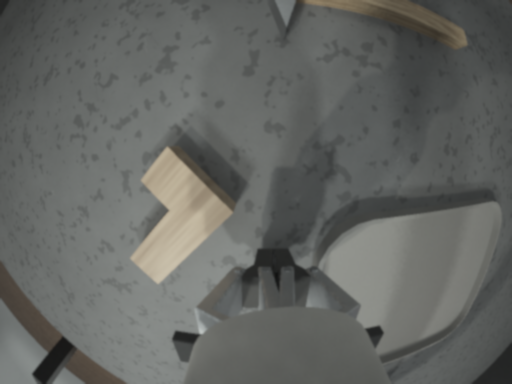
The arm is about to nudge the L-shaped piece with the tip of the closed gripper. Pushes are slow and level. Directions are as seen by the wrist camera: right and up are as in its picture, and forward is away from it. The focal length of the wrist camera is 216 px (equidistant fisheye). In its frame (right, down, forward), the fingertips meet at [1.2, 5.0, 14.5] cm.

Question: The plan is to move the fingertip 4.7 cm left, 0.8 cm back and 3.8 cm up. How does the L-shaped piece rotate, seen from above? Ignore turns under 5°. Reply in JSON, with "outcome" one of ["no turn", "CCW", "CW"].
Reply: {"outcome": "CCW"}

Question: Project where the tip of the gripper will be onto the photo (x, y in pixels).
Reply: [201, 210]

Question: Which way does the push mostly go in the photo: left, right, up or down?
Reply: left
